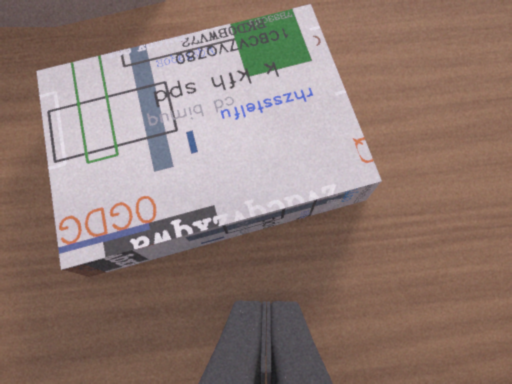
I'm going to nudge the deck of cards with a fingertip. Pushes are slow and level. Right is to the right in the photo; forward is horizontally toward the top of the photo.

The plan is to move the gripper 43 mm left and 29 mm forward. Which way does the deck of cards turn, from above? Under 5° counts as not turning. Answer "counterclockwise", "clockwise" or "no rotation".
clockwise
